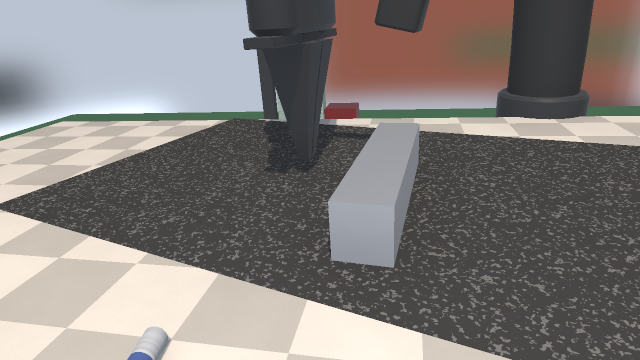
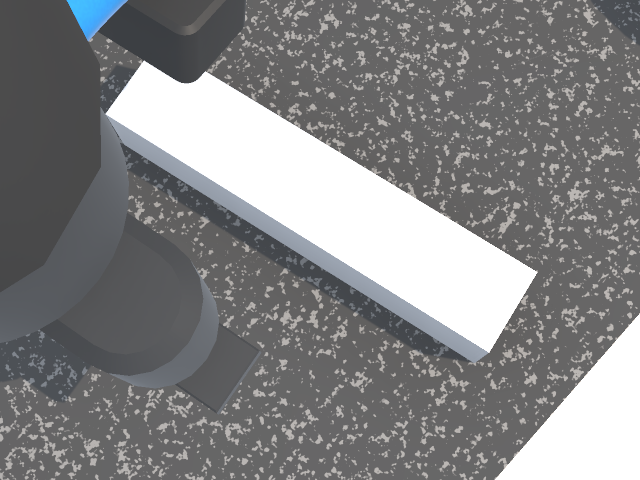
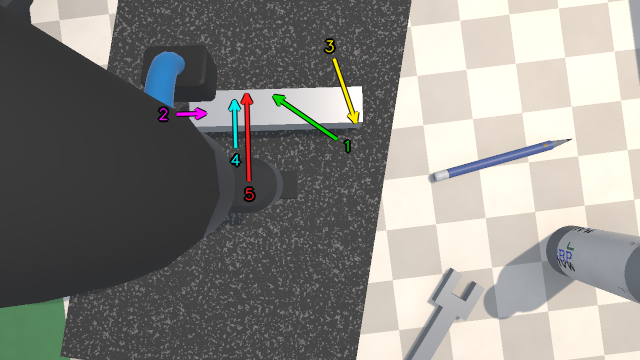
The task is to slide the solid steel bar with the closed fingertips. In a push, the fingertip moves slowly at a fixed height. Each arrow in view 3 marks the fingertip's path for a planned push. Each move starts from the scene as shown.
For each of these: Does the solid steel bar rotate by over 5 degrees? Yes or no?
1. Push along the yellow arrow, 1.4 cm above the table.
Yes
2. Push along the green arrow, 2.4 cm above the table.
Yes
